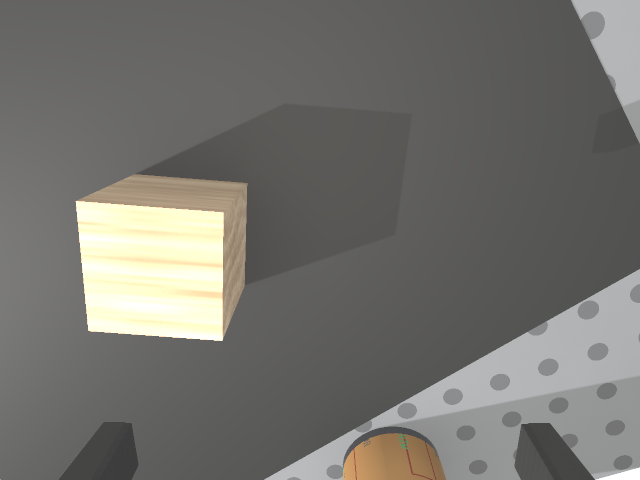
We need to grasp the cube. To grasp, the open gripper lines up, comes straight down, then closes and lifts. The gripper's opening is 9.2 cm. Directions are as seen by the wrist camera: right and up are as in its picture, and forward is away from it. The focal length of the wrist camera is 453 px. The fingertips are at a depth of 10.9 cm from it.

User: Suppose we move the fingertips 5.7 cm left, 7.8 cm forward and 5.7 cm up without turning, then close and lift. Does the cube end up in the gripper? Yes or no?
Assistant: Yes

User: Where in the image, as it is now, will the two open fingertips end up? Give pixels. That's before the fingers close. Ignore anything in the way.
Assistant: [76, 220] and [297, 220]

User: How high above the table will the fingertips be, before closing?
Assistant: 1.6 cm
